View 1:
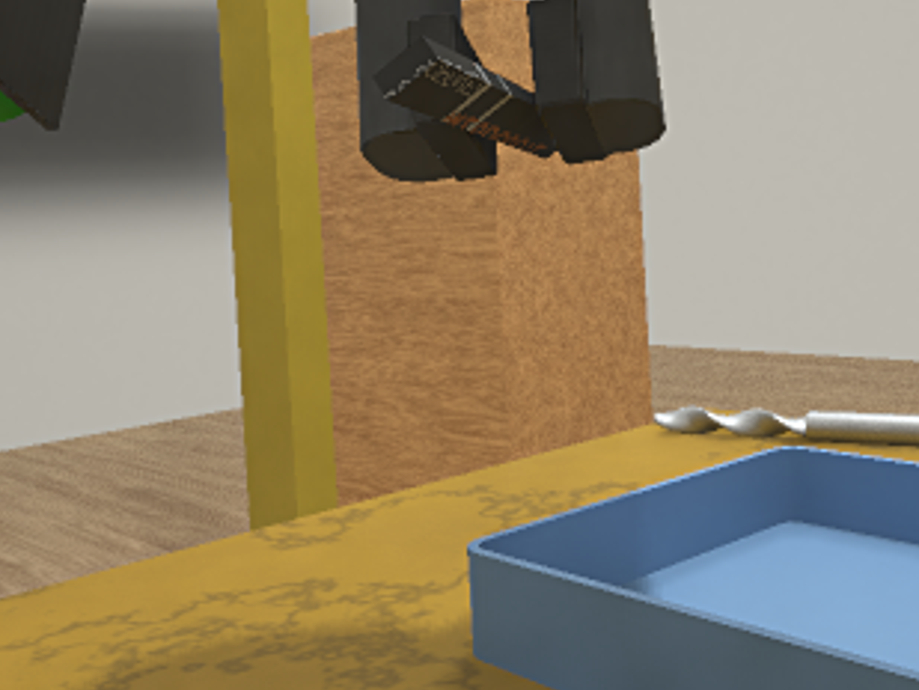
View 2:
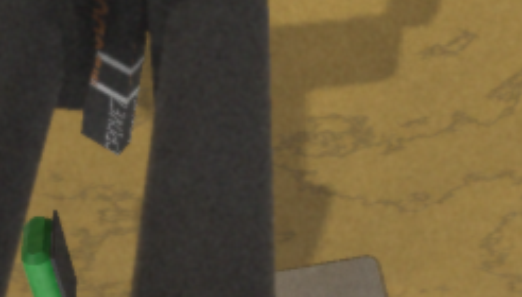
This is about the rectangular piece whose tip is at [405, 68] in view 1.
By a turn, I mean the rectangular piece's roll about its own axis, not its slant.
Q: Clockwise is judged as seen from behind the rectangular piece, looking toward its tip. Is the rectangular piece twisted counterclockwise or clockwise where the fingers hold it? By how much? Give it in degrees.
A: clockwise, 28 degrees
